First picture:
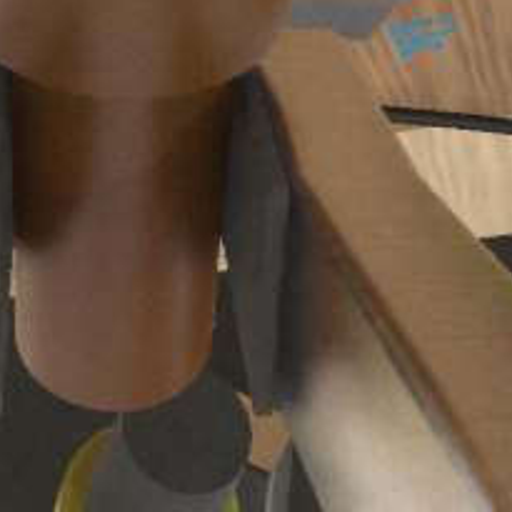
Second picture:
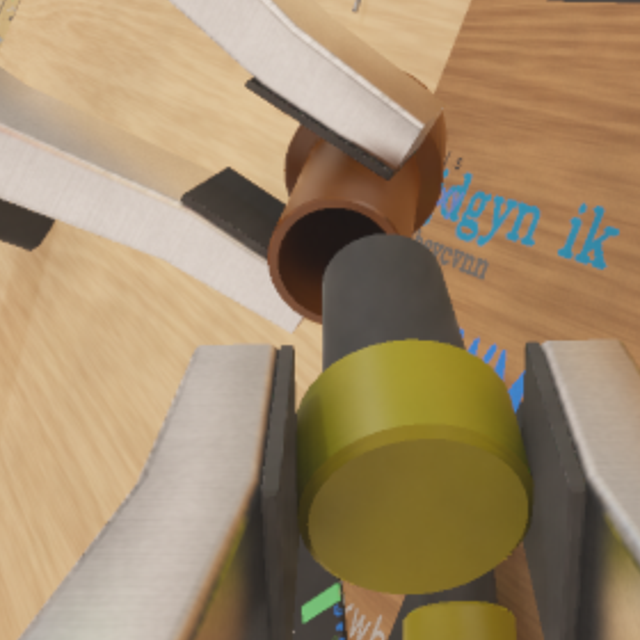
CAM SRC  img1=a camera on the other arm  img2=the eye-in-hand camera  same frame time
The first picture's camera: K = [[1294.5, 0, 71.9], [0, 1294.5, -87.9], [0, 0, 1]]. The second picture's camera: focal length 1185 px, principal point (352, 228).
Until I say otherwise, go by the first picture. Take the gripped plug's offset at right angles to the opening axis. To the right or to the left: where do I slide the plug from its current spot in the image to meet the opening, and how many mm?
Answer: To the left, 9 mm
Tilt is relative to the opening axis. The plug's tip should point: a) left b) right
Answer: a
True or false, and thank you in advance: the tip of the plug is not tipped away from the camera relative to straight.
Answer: True
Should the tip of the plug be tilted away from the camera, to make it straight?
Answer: Yes
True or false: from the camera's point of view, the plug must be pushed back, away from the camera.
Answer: False
